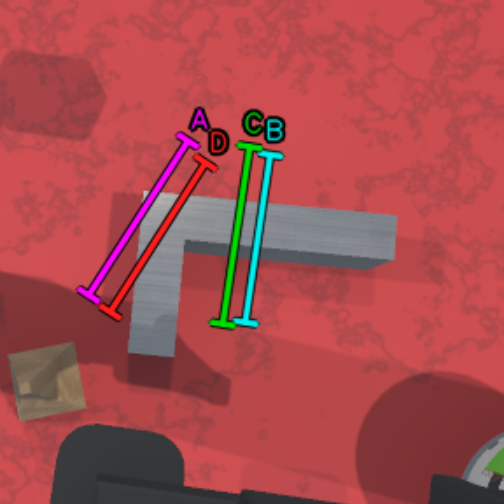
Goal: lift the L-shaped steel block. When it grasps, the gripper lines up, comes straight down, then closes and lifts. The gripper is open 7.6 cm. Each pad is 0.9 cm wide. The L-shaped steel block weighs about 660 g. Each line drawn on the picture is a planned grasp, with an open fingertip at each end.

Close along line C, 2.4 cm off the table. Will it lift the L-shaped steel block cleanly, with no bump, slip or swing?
Yes.
